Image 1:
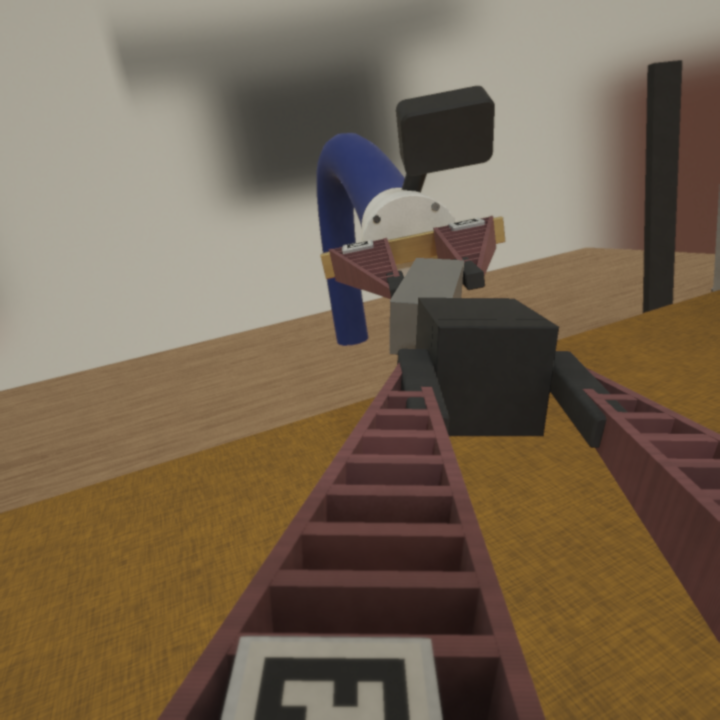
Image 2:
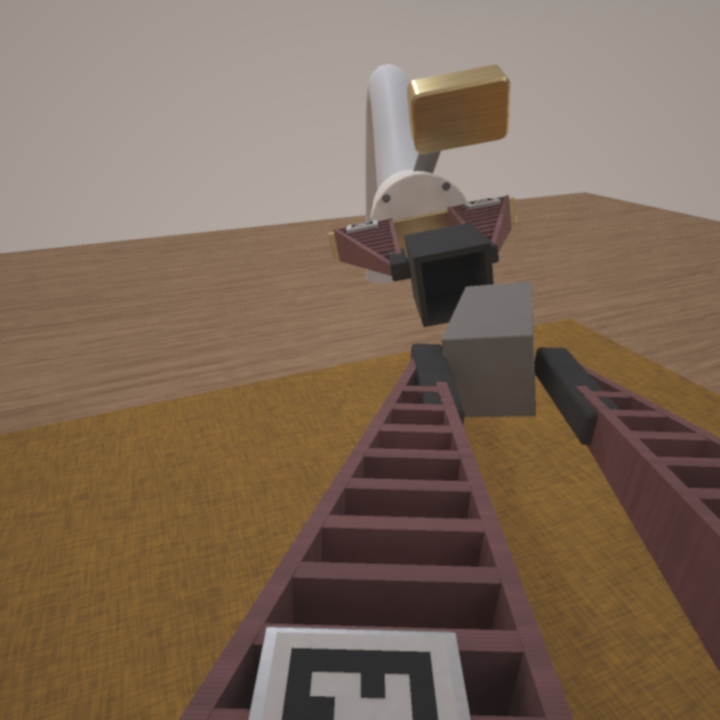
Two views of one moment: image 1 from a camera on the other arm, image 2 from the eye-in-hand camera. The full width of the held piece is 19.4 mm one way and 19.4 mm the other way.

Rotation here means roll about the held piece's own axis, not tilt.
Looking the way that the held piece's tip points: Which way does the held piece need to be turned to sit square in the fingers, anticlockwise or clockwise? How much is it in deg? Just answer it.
clockwise, 11 deg
